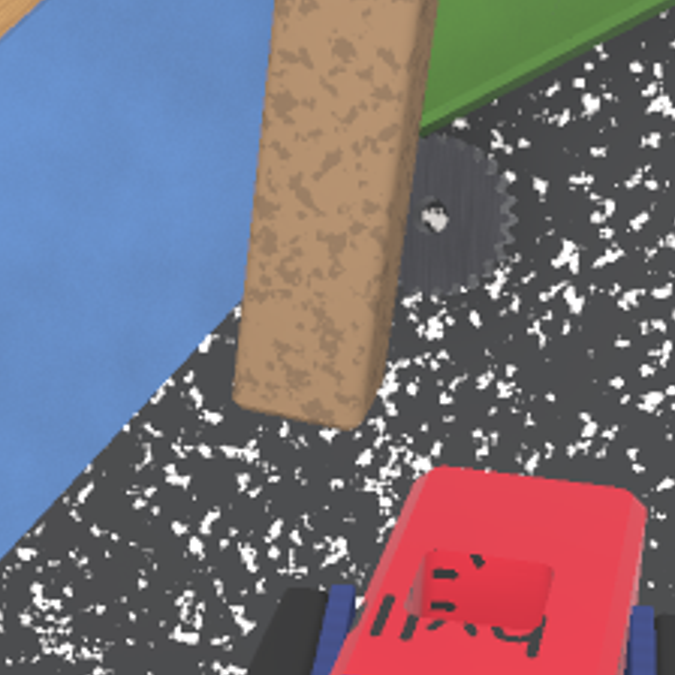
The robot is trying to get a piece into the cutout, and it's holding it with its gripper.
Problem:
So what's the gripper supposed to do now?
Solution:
Swing the piece's tail end 5° left, pivoting on its tip. Move the piece 16.7 mm right and 5.2 mm toward the camera. Then guide it straight in.
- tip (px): [308, 396]
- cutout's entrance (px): [480, 588]
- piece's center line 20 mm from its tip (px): [334, 191]
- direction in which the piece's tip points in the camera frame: [-0.16, 0.88, 0.46]
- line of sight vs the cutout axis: 60°
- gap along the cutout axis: 16.6 mm
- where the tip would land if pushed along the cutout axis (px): [305, 554]
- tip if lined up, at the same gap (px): [491, 429]
